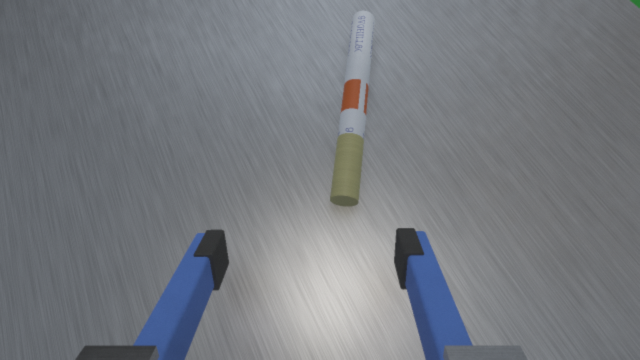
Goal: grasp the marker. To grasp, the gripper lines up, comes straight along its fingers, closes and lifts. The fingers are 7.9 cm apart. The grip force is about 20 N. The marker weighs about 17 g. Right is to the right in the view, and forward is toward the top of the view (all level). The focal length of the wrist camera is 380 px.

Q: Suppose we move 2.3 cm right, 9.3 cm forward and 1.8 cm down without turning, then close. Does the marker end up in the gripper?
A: Yes.

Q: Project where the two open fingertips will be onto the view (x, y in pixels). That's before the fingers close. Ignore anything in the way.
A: (286, 106) and (415, 104)

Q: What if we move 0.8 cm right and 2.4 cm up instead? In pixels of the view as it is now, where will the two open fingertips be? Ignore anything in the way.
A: (230, 231) and (422, 230)

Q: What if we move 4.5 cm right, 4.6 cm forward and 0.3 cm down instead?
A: (322, 163) and (473, 161)

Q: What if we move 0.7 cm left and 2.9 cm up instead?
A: (191, 228) and (387, 227)

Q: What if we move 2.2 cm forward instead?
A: (231, 203) and (391, 201)
